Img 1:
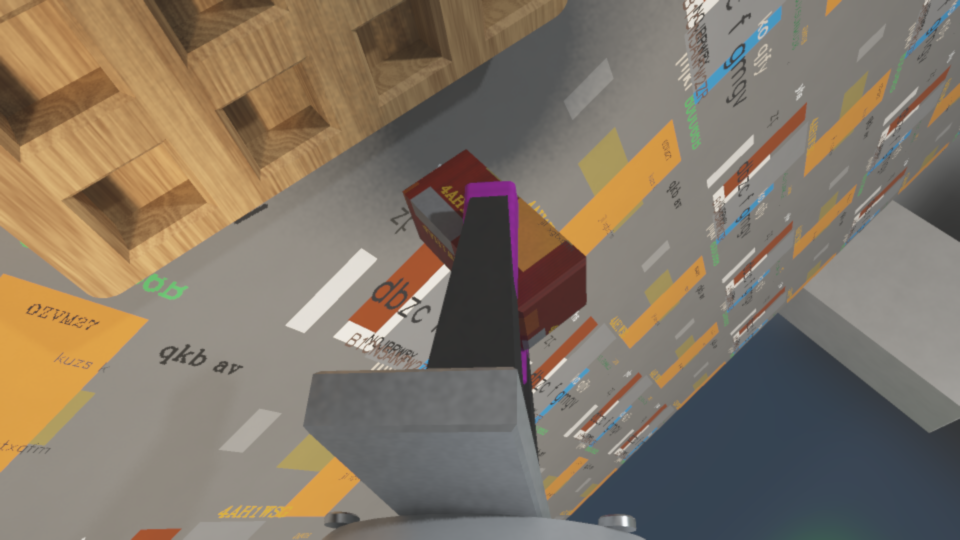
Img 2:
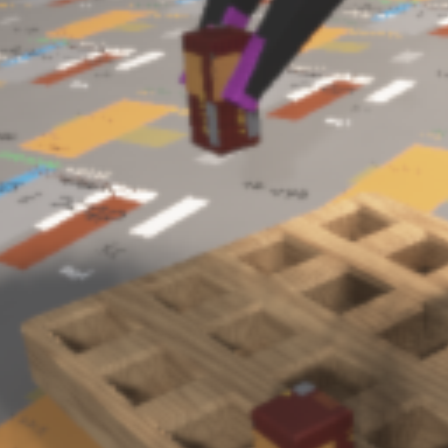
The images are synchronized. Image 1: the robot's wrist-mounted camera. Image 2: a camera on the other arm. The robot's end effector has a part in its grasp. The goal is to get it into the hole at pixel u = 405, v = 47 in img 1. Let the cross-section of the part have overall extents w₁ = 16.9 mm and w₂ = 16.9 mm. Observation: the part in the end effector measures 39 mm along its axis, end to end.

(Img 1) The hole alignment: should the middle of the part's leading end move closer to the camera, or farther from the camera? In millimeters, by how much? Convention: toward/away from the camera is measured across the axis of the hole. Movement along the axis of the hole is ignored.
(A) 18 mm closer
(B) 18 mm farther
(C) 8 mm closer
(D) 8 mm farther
D
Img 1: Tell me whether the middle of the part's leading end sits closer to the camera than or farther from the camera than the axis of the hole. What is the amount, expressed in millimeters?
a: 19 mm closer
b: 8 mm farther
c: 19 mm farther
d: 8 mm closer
d
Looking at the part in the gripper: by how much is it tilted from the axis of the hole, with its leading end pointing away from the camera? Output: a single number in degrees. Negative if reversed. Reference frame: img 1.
1
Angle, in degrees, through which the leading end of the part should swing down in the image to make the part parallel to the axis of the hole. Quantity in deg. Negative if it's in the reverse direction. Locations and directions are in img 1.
0
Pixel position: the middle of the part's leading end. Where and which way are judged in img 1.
[440, 193]
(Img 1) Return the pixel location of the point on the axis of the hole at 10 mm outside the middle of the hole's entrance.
[427, 65]
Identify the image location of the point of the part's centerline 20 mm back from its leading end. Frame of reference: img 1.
[495, 247]
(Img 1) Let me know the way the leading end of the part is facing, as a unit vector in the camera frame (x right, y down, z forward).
[-0.60, -0.62, 0.50]
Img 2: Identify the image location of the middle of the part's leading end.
[226, 145]
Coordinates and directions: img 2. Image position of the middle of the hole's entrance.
[188, 288]
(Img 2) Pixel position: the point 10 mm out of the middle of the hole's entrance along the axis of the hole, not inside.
[185, 261]
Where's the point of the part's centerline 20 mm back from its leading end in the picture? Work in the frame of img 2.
[221, 88]
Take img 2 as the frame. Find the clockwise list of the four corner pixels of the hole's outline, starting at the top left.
[145, 287], [198, 267], [232, 288], [178, 310]
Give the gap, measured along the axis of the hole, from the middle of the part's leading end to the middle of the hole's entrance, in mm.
46
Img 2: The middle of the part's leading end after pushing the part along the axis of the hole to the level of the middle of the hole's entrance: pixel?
[238, 266]
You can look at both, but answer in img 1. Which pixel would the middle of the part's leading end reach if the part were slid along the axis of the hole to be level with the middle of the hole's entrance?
[338, 92]
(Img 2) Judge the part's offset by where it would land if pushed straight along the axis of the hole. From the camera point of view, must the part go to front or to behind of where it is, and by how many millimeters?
To front, 12 mm
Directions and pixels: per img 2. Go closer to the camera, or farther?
Closer.
